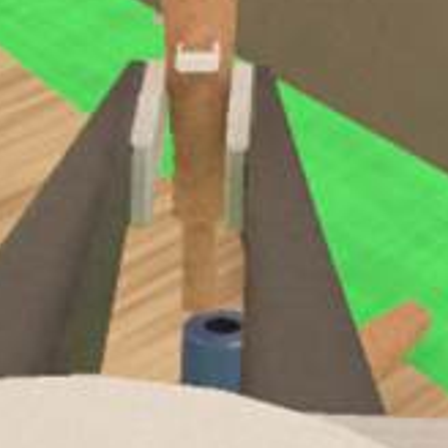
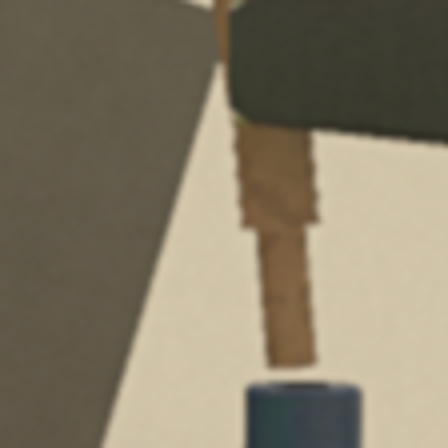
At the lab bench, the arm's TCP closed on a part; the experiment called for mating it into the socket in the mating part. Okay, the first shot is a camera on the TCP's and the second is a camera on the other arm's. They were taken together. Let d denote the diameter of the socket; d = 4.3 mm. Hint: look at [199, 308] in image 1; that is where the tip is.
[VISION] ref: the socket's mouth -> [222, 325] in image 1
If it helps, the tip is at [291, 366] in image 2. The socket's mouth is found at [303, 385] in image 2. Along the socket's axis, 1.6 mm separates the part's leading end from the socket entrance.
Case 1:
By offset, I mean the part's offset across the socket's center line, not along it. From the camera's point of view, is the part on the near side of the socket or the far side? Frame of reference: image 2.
The near side.
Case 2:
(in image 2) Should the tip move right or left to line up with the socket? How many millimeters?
1 mm right
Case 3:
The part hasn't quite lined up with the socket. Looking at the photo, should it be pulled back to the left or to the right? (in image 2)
It should be pulled back to the right.
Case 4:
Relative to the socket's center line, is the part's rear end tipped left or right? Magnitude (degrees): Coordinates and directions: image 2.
5 degrees left
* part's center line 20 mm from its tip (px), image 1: [199, 131]
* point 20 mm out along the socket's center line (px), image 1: [230, 154]
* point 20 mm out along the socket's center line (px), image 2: [307, 123]
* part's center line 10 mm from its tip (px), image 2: [281, 235]
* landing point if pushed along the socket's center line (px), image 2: [291, 388]
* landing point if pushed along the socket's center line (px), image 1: [199, 321]
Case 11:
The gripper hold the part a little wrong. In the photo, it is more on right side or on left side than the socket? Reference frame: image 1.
Left side
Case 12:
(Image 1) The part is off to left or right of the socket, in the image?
Left
